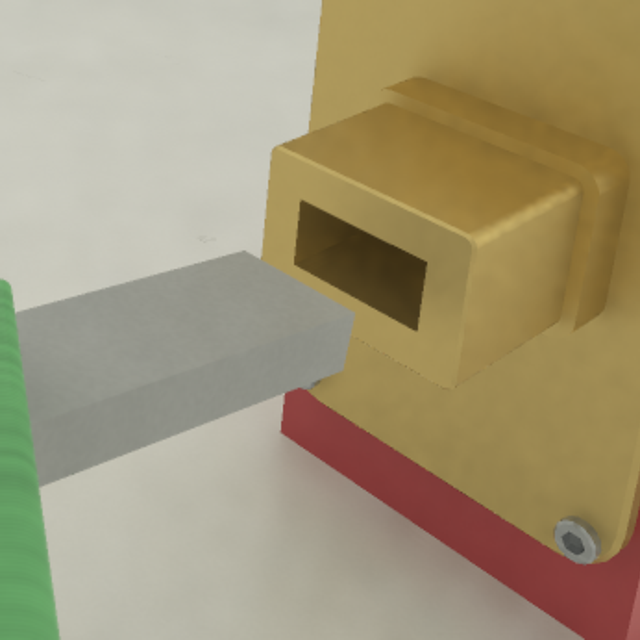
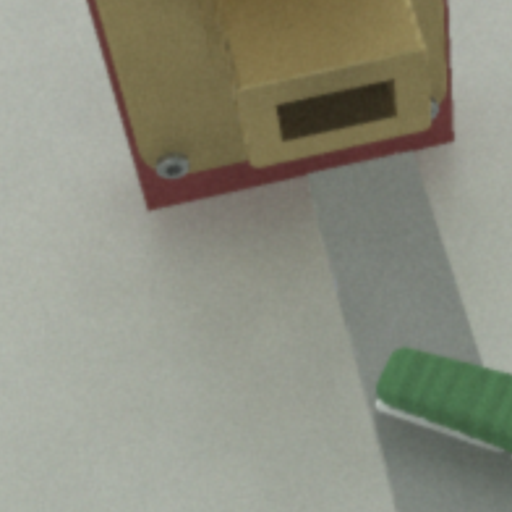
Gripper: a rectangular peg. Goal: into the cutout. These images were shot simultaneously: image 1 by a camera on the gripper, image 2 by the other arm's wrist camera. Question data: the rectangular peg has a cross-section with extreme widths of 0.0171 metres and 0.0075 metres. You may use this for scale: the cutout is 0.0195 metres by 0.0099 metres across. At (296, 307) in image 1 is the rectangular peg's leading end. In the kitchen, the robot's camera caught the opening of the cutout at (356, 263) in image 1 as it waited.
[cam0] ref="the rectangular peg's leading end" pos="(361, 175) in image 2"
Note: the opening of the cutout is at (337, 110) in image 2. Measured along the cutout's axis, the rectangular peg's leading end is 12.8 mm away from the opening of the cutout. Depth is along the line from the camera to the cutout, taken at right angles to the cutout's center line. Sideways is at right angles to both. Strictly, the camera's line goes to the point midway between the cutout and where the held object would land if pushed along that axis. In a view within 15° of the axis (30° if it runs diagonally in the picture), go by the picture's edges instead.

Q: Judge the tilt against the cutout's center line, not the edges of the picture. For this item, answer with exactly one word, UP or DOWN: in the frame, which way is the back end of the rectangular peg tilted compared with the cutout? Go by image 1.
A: UP
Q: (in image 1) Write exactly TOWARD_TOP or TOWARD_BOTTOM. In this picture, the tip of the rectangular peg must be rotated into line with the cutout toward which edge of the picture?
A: TOWARD_TOP
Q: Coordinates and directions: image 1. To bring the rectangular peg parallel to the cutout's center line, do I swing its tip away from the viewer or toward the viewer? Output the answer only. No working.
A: toward
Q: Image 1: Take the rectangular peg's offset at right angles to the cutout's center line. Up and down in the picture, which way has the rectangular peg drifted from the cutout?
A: Down
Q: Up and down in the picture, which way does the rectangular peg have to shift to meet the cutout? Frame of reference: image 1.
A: Up
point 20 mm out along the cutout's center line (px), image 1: (251, 316)
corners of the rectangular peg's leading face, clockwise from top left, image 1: (252, 257), (352, 314), (343, 360), (243, 300)
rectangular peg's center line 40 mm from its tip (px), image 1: (45, 388)
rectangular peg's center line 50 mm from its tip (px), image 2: (434, 420)
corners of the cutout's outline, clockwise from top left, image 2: (275, 105), (394, 78), (397, 116), (282, 142)
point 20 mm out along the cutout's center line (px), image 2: (365, 208)
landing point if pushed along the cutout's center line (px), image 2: (343, 113)
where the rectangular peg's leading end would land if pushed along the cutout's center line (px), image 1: (361, 273)
